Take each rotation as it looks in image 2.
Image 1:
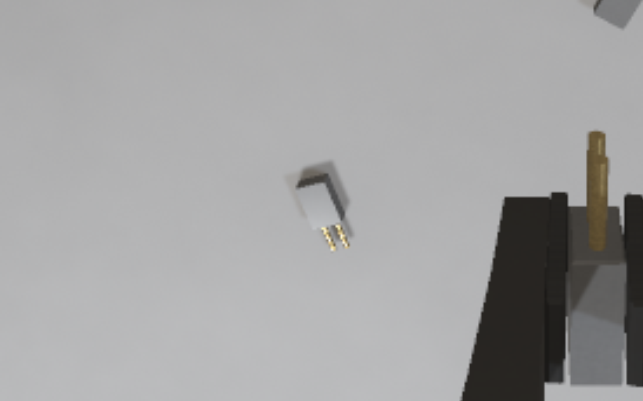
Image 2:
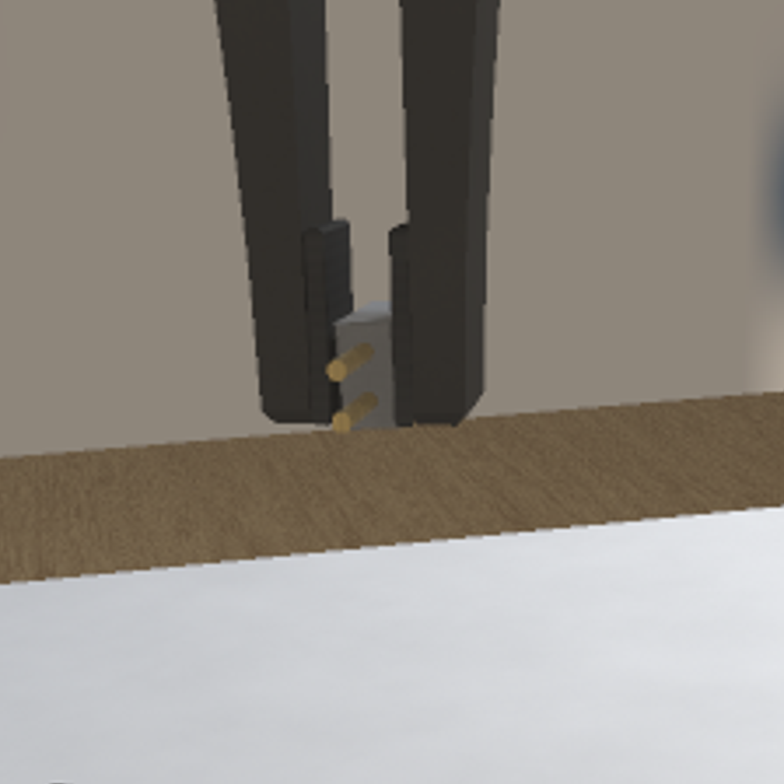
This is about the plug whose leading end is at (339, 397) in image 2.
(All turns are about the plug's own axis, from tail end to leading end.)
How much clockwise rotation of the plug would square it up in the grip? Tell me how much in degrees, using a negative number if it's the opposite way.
3
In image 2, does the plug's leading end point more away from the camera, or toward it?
Toward
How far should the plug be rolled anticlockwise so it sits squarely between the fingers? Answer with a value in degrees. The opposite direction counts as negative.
-3
